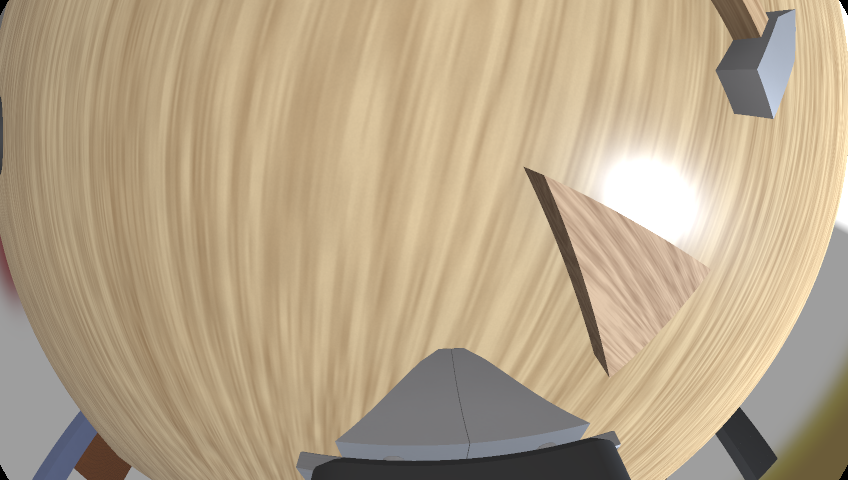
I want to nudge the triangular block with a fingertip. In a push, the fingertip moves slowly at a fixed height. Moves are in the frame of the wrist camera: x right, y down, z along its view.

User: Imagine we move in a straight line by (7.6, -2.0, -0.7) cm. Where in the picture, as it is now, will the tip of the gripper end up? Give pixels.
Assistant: (633, 294)

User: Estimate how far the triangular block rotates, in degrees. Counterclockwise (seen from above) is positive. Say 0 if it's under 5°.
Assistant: 42
